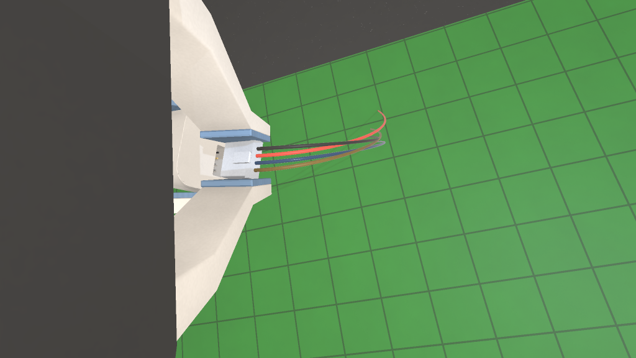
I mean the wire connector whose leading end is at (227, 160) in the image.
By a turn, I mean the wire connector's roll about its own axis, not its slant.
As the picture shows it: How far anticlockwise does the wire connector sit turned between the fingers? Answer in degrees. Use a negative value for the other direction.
-13.5
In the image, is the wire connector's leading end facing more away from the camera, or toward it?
away
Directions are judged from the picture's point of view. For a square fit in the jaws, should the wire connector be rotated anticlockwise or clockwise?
anticlockwise
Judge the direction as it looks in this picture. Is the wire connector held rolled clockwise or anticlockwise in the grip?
clockwise
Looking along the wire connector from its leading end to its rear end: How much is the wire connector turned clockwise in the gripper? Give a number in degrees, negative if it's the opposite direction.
-13.5
